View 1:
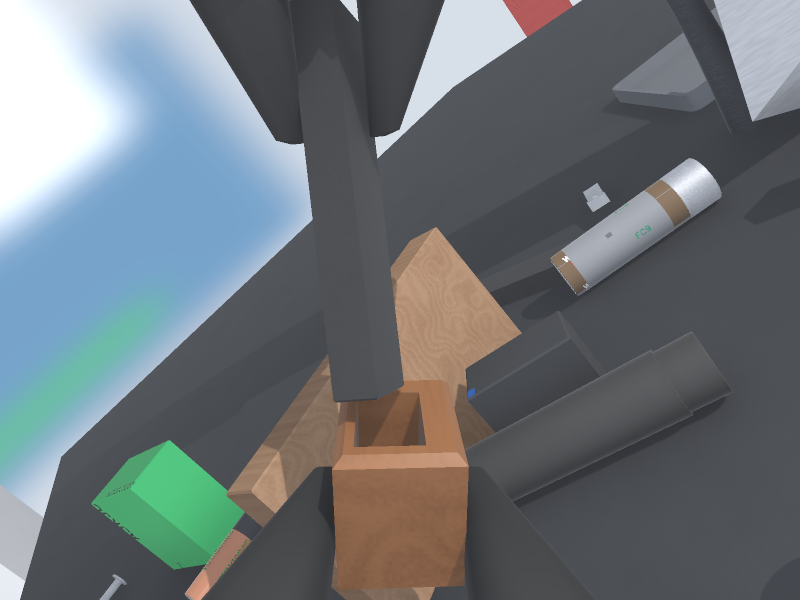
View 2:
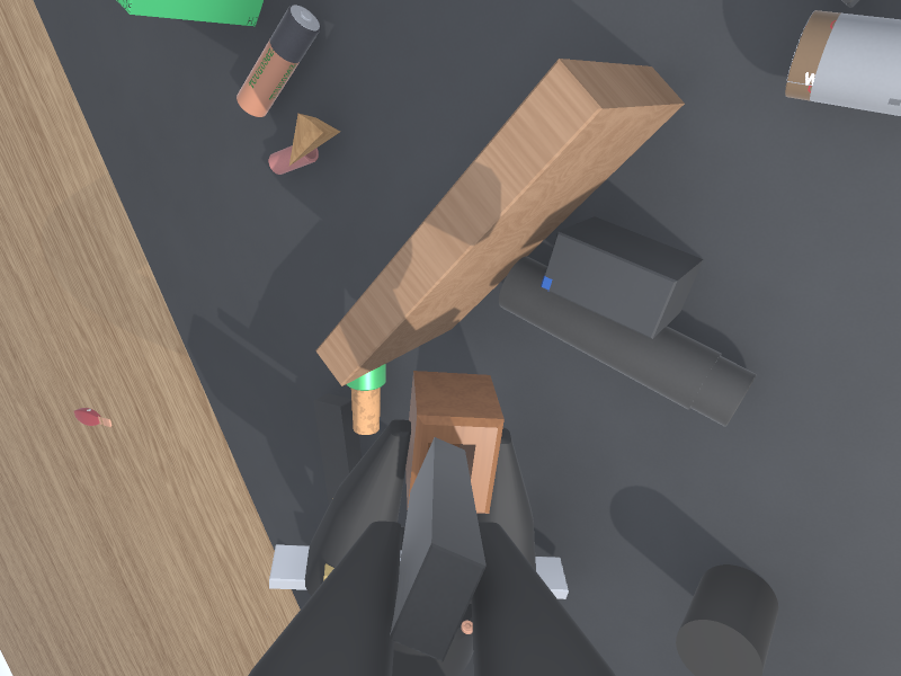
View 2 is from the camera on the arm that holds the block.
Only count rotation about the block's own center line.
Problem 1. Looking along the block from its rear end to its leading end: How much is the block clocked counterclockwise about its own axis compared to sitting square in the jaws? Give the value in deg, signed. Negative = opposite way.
-23

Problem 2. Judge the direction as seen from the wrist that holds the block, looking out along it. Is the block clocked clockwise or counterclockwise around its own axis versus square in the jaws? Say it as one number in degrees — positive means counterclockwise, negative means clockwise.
-23

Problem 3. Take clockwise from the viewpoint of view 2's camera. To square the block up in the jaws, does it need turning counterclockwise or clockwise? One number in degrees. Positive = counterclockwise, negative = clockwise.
23

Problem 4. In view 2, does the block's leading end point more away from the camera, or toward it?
Away
